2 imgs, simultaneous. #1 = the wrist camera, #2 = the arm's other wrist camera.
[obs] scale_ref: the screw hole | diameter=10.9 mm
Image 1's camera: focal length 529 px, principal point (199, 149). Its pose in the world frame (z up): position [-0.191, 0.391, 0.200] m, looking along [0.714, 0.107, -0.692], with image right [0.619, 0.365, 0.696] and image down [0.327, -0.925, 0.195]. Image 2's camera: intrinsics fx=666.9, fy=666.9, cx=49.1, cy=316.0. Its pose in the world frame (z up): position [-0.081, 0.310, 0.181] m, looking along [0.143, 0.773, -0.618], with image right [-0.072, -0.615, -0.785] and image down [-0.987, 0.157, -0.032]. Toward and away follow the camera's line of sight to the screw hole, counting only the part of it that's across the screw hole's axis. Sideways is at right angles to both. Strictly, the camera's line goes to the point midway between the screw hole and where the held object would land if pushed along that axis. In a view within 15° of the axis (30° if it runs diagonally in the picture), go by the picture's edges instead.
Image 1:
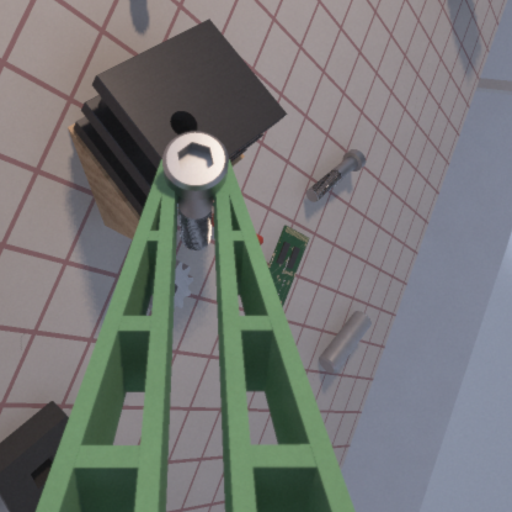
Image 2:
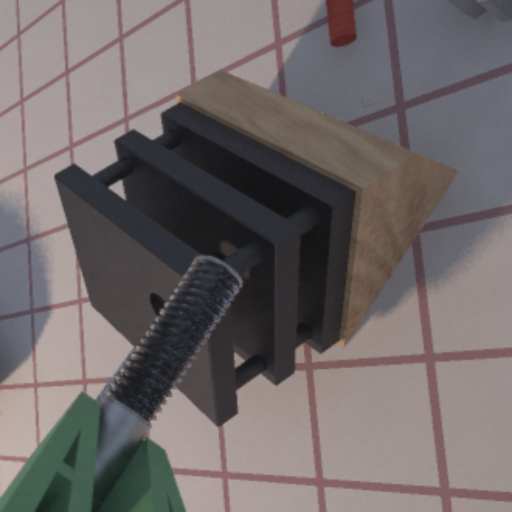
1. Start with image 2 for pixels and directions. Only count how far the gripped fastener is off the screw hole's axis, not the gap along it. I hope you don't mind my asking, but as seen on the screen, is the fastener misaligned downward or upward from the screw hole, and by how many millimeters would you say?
Upward, 1 mm
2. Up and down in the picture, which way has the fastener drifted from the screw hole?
Up
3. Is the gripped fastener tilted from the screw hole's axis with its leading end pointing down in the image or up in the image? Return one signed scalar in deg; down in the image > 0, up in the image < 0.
-22
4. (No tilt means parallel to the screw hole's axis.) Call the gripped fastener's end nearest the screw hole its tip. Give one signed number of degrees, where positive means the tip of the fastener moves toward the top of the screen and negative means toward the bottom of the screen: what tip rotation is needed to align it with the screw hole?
-22
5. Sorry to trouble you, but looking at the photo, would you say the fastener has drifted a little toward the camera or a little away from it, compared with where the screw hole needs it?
toward
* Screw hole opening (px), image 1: (184, 123)
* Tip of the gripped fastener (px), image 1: (195, 237)
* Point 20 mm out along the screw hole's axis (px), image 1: (205, 97)
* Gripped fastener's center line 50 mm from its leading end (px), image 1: (195, 173)
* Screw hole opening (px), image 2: (163, 312)
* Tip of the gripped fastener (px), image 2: (219, 270)
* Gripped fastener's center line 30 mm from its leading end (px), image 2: (128, 410)
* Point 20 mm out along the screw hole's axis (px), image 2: (96, 355)
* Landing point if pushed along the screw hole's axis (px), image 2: (231, 262)
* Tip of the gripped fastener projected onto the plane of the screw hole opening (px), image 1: (192, 239)
